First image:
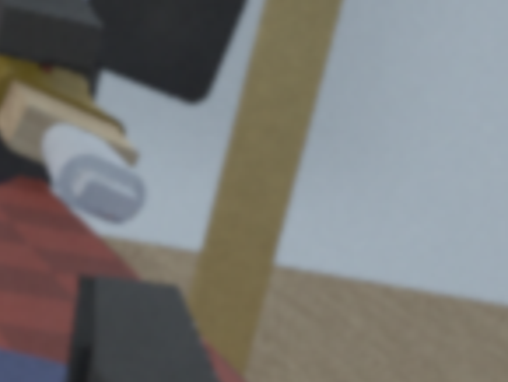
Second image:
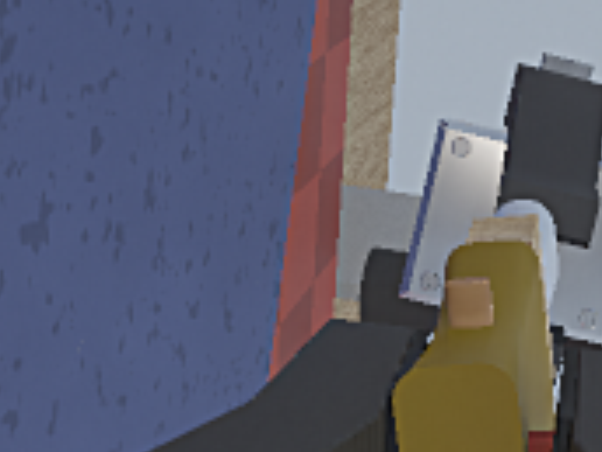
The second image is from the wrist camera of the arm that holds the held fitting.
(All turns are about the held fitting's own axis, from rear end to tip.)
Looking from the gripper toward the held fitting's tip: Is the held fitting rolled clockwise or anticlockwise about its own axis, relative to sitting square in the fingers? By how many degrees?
anticlockwise, 12°
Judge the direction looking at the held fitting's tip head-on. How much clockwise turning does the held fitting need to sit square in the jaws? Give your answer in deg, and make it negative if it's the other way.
-12
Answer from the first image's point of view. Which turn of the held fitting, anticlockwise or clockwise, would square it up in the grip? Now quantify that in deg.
anticlockwise, 12°
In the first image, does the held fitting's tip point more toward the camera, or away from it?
toward
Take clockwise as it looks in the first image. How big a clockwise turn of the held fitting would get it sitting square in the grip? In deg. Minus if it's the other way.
-12
